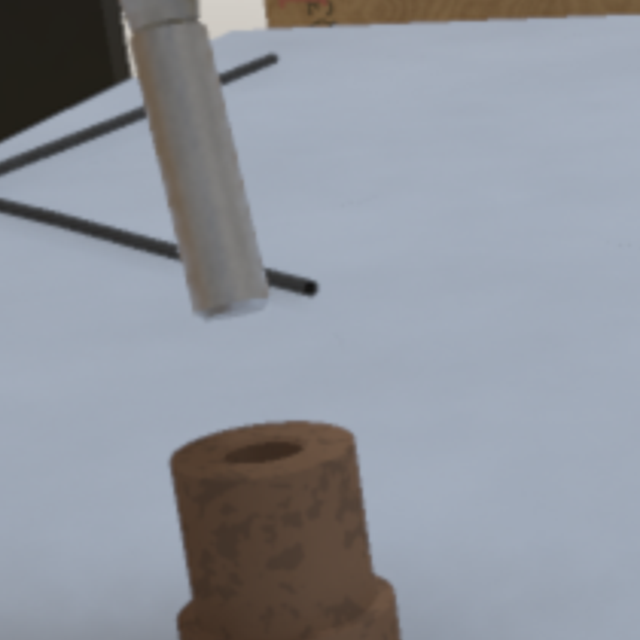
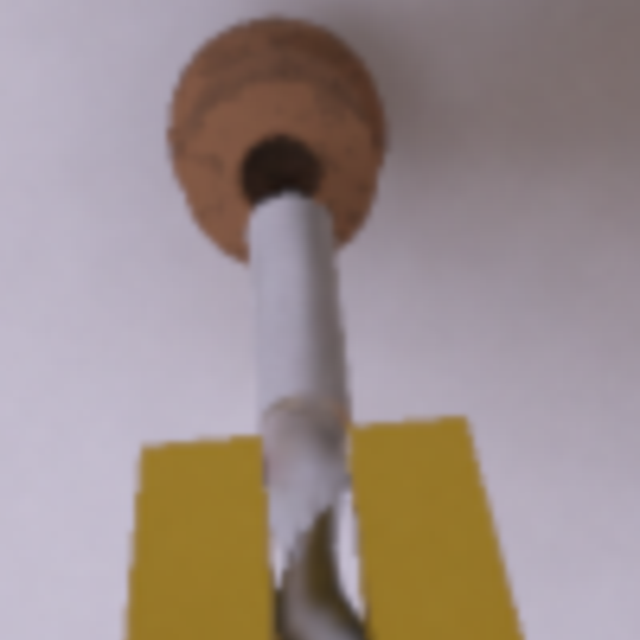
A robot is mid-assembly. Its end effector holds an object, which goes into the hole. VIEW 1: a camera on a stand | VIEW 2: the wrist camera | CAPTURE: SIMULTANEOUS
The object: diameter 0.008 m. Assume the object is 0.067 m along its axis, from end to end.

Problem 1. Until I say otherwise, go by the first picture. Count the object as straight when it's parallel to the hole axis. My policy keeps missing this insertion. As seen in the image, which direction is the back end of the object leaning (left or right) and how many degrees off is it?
Left, 5 degrees
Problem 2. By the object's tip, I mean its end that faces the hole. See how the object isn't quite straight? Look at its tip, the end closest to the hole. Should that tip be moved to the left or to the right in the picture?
Left
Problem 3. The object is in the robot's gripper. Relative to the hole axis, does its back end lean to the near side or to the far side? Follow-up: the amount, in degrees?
Far side, 20°
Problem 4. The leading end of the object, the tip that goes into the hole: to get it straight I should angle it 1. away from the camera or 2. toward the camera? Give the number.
1
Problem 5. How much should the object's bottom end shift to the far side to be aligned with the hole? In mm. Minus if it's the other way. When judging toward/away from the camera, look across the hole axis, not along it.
-1
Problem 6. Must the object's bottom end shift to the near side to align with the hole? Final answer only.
Yes
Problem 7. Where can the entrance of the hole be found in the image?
x=262, y=449
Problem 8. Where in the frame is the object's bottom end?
x=234, y=314
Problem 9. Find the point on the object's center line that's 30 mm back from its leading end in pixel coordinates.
x=166, y=27
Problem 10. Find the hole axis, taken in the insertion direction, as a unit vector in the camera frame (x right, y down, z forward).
[0.06, 0.93, 0.37]
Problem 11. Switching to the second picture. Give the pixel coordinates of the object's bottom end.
x=290, y=226
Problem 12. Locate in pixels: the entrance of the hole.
x=280, y=177
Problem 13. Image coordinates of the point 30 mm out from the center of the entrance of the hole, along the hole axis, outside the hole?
x=287, y=258
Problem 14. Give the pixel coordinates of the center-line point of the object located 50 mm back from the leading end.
x=319, y=608
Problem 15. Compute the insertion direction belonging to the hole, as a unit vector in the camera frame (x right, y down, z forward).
[-0.09, -0.21, 0.97]
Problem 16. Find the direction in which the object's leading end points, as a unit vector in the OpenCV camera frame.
[-0.10, -0.54, 0.84]
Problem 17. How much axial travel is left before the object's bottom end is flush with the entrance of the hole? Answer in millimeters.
15 mm
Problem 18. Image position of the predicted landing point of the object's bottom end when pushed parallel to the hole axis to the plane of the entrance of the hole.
x=286, y=188
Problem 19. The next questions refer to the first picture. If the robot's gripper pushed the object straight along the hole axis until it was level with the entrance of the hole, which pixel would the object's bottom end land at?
x=254, y=447
